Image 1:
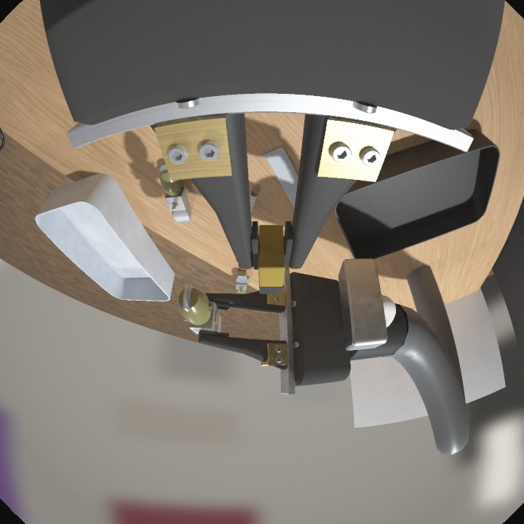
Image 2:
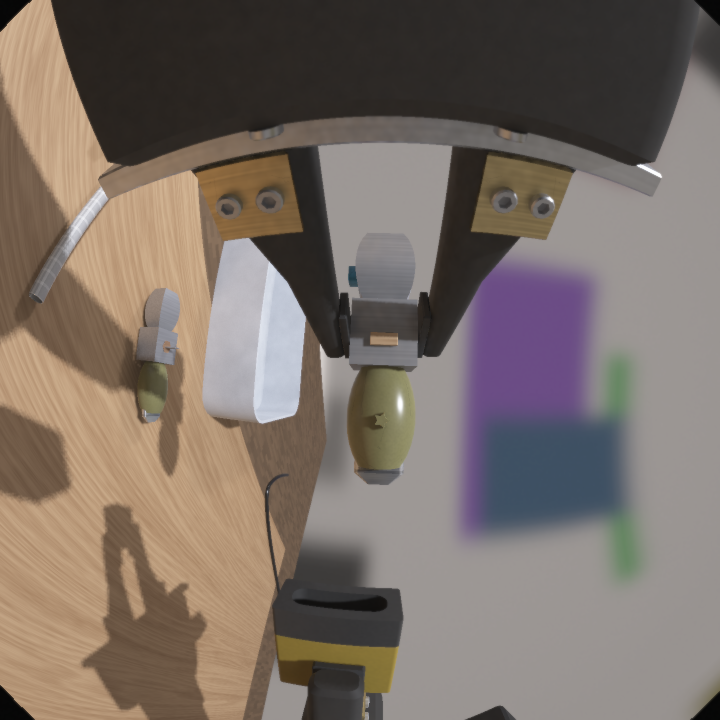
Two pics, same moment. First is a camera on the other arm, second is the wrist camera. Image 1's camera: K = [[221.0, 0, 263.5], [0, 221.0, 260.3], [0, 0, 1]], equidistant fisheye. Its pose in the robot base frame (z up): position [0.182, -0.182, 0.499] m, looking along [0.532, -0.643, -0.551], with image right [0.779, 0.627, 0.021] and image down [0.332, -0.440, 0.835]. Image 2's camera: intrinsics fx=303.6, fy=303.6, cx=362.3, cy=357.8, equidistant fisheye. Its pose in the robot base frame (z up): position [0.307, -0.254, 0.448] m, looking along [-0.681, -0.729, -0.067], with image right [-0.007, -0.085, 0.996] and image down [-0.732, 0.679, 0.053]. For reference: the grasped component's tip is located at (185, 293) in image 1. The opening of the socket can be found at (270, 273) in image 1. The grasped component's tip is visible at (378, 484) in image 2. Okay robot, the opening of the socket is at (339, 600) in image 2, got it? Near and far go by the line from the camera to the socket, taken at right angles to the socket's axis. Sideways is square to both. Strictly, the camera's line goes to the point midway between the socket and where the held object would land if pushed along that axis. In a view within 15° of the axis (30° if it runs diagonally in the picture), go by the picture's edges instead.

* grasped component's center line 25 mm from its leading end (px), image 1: (196, 308)
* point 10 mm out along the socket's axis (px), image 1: (269, 282)
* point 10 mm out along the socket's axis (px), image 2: (341, 557)
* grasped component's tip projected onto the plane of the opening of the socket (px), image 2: (375, 515)
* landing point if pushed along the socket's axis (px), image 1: (178, 284)

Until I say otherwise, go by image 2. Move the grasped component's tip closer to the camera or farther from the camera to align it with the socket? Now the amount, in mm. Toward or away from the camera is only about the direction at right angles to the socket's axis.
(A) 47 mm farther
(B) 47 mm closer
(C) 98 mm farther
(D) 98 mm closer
B

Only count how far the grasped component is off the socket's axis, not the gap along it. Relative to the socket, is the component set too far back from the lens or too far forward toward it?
Too far back from the lens, 47 mm.

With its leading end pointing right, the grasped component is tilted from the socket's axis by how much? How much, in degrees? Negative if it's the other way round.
1

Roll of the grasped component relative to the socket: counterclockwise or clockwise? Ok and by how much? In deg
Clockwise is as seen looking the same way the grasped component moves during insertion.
1° clockwise

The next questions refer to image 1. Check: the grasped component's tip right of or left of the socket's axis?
left

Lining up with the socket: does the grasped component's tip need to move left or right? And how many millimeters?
46 mm right
